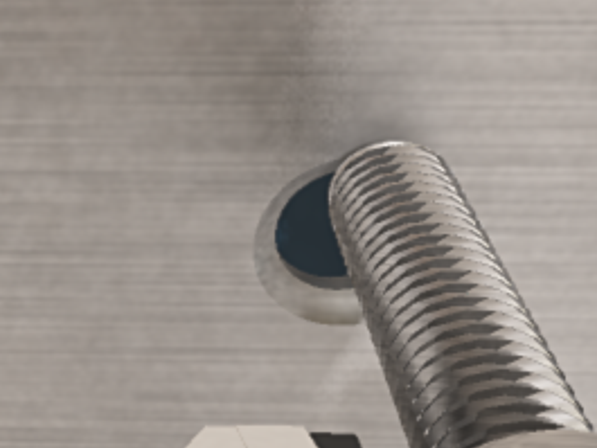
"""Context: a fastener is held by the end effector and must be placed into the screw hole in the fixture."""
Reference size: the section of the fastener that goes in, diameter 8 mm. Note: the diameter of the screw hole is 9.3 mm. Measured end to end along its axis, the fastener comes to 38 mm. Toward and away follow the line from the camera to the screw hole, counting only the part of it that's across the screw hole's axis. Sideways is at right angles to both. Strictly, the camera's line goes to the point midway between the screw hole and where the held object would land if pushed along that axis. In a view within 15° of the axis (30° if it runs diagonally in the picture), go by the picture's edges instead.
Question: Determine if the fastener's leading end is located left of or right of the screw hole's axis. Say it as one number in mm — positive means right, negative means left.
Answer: 3.7
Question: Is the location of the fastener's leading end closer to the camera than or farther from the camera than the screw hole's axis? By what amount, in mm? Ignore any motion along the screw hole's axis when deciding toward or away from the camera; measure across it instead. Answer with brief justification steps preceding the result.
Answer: Tip at [389, 193], screw hole at [351, 243]
Gap along the axis ≈ 1.3 mm
Pushed straight in, it lands at [383, 183]
Its miss has a component of 38.8 px closer to the camera
Scale that way ≈ 13.13 px/mm
Offset = 38.8 / 13.13 = 3.0 mm
Final answer: 3.0 mm closer
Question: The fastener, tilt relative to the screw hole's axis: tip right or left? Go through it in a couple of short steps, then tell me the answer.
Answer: Tip at [389, 193]
20 mm back along its center line: [469, 374]
If it were straight, that would be at [507, 376]
The difference has a component of 31.9 px left
At about 20.76 px/mm, that's 31.9 / 20.76 = 1.5 mm
Its rear end leans asin(1.5 / 20) = 4° that way, so its tip points right
Final answer: Right
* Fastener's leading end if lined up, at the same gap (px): [357, 253]
